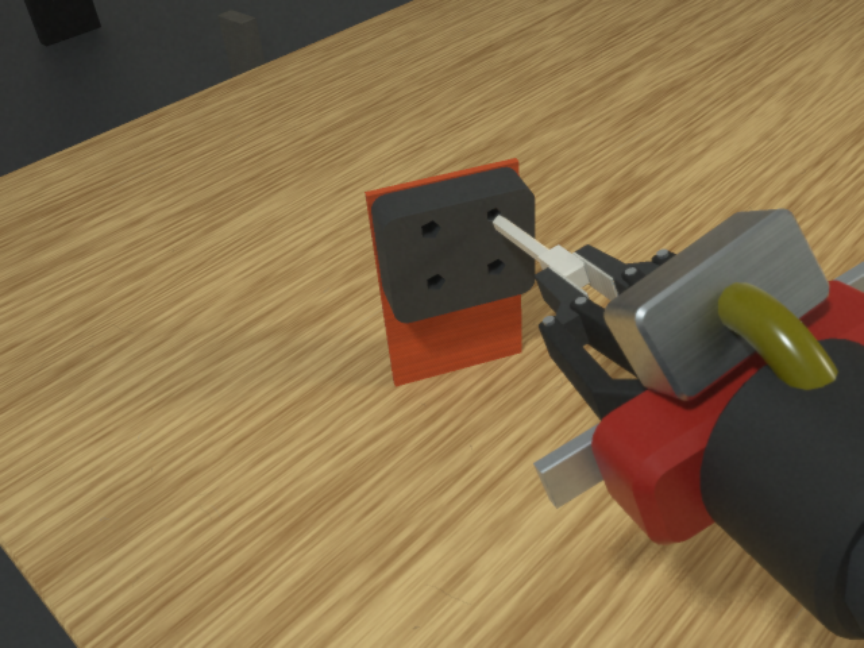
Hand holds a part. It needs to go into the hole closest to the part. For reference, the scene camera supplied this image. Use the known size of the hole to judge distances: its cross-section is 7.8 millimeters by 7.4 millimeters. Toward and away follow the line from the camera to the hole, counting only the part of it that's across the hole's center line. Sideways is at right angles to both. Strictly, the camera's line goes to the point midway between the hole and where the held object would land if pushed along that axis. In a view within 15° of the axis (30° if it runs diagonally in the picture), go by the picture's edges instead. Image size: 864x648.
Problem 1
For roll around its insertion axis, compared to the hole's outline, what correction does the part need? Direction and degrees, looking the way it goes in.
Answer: Clockwise 14°
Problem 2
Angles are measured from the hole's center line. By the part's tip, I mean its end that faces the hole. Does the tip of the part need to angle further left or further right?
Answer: Further right
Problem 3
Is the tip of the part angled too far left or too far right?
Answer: Too far left
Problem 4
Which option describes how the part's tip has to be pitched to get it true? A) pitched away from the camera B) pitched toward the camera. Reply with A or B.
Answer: B
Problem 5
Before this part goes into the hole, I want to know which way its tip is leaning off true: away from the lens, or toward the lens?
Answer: Away from the lens
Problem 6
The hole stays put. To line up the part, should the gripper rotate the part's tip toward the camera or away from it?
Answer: Rotate the tip 8° toward the camera.
